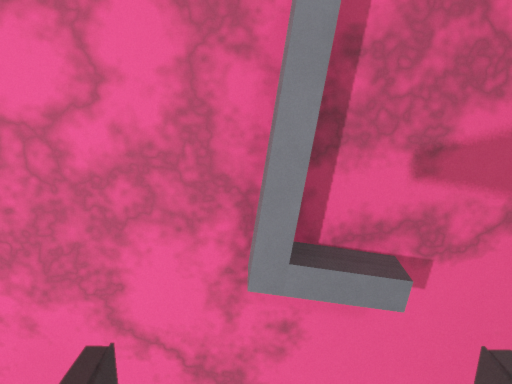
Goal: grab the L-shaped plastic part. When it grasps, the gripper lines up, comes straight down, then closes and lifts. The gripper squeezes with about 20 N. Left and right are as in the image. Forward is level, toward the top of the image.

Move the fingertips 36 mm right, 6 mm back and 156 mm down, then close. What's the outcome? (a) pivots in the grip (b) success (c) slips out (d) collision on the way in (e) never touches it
d
